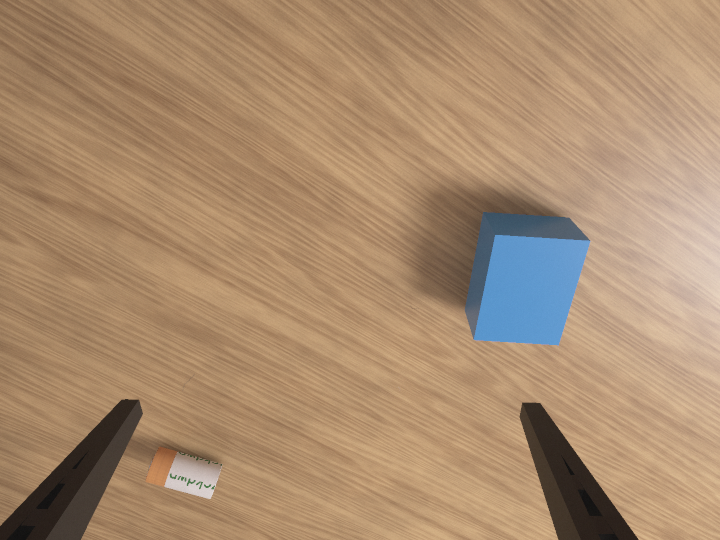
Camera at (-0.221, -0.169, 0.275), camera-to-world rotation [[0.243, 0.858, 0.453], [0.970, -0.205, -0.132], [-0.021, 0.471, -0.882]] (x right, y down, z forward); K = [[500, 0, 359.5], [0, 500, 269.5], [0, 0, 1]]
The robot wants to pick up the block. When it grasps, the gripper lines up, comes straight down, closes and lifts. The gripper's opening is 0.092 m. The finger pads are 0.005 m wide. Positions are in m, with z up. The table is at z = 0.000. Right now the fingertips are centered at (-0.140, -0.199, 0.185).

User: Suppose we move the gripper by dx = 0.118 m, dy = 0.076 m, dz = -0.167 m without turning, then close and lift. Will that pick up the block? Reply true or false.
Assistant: false

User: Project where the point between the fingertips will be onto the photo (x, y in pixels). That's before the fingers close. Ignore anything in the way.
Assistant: (517, 334)

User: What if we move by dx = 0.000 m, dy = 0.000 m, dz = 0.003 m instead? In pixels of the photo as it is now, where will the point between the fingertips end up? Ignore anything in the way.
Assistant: (328, 418)

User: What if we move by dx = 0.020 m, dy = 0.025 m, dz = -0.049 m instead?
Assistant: (427, 337)
